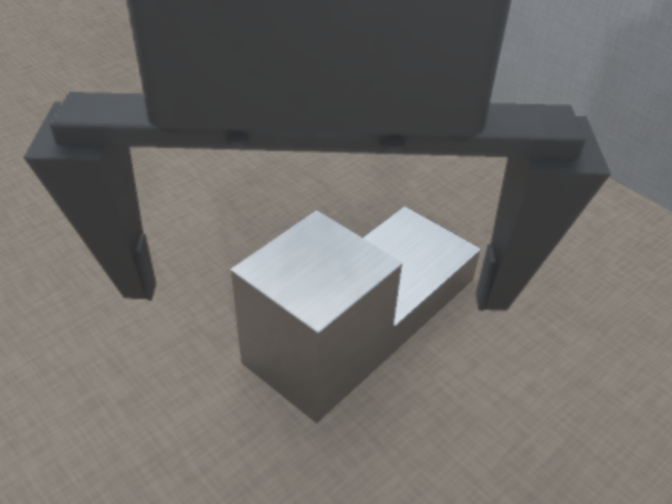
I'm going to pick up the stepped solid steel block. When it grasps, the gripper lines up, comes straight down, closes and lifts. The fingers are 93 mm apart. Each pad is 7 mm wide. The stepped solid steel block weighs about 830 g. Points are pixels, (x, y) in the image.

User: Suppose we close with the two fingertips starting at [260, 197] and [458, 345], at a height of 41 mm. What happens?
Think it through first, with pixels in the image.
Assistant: Way in: clear.
The fingers overlap it by 7 mm from their tips.
Width at the pads: 37 mm
Once gripped, the pads press on it about 5° from head-on.
Weight: about 830 g
Center of mass: [345, 302], 2 mm horizontally from the middle of where it's gripped
The pads can hold that.
Answer: It's held firmly, and lifts cleanly.
